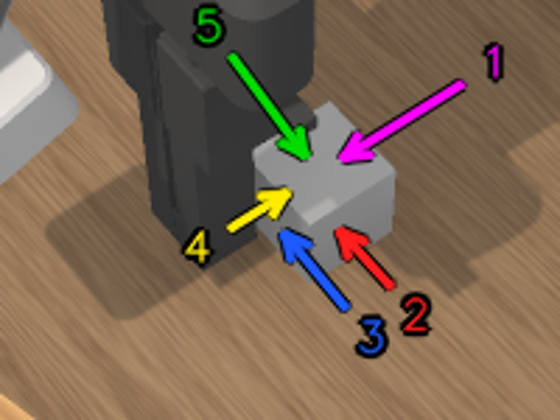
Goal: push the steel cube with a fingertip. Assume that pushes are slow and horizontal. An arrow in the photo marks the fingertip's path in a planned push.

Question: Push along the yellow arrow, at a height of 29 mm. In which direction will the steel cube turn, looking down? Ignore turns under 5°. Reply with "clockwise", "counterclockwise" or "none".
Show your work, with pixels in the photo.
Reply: The push goes from [231, 227] to [286, 193].
In the photo, it goes mostly right.
The center of mass is at [319, 193]. Projected to the push's height, it's at [319, 173].
The push's line passes through the center of mass.
Pushing right, through the center of mass, slides it with almost no turn.
Answer: none
